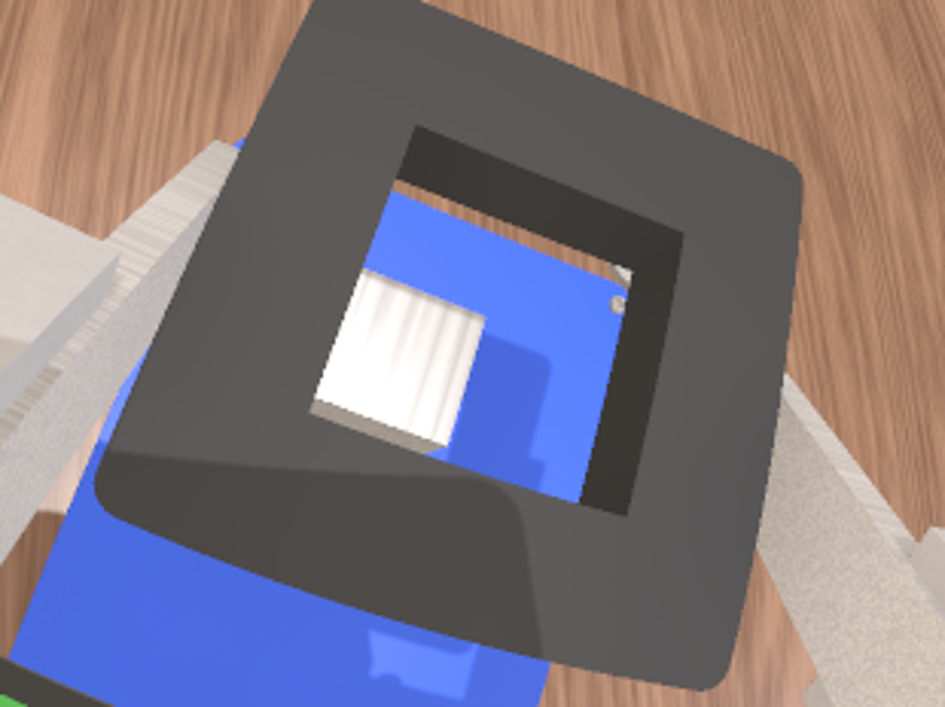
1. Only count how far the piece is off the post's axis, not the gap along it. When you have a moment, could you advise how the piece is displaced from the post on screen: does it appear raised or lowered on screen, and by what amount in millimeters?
Lowered, 6.8 mm
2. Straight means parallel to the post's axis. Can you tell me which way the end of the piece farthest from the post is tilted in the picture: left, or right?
Left
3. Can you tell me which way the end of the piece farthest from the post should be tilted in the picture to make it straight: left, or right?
Right
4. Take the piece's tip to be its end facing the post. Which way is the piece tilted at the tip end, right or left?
Right
